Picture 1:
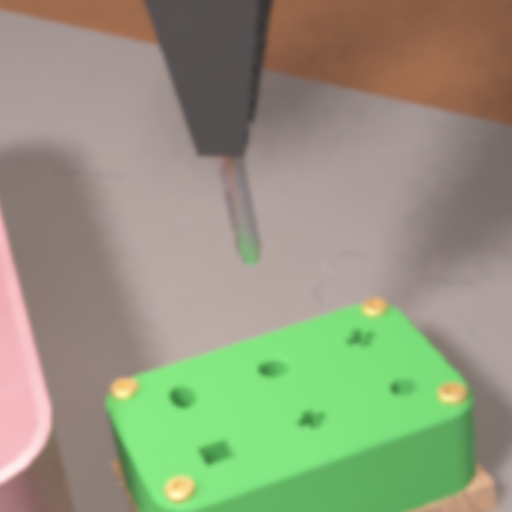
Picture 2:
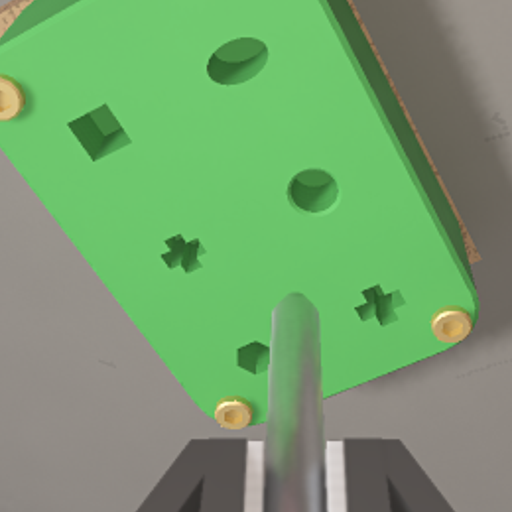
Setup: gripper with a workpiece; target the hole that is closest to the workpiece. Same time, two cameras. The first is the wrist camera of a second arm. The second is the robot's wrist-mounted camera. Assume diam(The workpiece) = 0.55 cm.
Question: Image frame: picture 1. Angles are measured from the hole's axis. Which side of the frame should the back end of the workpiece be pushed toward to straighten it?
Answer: Right

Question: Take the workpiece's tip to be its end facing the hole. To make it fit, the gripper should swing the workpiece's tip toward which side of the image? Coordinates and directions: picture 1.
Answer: Left

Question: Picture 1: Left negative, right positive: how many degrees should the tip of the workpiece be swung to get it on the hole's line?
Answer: -3°

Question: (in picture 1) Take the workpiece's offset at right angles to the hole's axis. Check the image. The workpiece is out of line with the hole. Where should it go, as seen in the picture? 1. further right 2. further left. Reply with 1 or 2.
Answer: 1

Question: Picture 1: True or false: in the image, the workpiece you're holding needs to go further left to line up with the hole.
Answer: False

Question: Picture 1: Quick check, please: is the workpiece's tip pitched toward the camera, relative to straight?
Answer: Yes

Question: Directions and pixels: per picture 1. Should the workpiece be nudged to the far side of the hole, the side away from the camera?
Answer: Yes

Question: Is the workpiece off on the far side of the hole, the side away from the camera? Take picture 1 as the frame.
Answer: No
